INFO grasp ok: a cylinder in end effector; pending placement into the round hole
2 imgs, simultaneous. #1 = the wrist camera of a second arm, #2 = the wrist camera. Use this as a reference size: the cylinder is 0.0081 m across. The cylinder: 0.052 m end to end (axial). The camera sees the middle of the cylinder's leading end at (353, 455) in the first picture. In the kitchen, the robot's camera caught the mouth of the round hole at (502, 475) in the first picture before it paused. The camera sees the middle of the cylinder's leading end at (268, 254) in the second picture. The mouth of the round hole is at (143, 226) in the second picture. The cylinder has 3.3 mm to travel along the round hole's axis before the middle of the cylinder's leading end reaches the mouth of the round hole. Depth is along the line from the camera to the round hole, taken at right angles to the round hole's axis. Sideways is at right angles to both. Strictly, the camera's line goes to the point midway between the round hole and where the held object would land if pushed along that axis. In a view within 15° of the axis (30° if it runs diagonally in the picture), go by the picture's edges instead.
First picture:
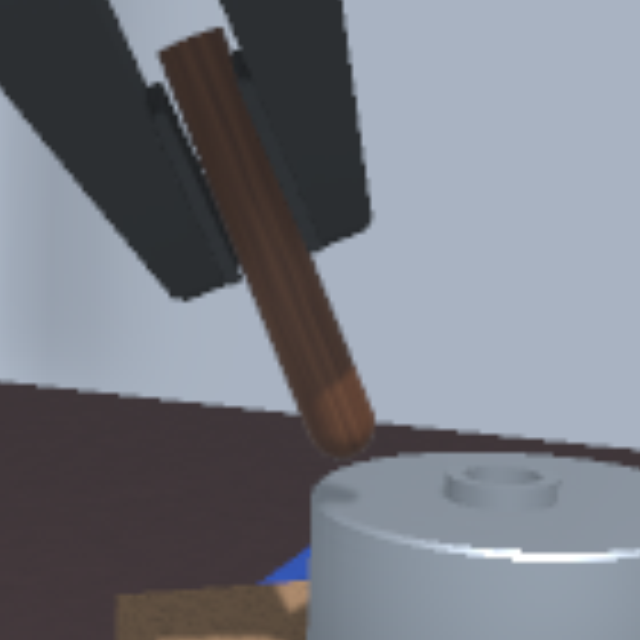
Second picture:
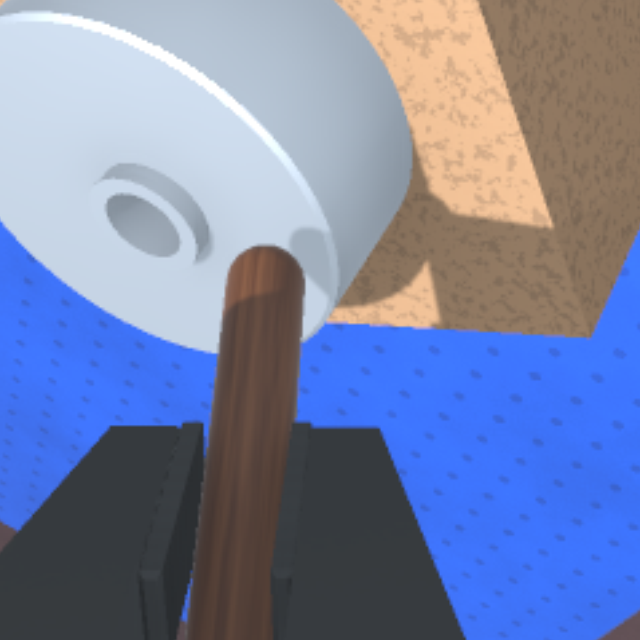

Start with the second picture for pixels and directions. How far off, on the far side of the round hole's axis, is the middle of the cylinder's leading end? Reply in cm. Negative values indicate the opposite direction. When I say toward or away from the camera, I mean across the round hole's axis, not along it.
-1.50
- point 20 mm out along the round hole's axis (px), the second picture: (39, 349)
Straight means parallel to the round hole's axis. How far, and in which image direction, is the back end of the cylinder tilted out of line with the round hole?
22° to the right
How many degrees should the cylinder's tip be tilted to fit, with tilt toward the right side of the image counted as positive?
22°
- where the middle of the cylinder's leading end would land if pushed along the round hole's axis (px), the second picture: (283, 234)
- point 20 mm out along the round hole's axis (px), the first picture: (512, 311)
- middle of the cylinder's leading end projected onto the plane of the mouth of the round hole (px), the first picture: (352, 482)
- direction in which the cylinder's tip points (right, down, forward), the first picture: [0.36, 0.92, 0.14]
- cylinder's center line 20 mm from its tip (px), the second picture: (254, 410)
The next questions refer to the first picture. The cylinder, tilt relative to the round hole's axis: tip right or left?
right
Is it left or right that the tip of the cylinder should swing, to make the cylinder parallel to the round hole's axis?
left
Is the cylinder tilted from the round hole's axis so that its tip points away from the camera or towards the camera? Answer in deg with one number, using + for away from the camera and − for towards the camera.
-1
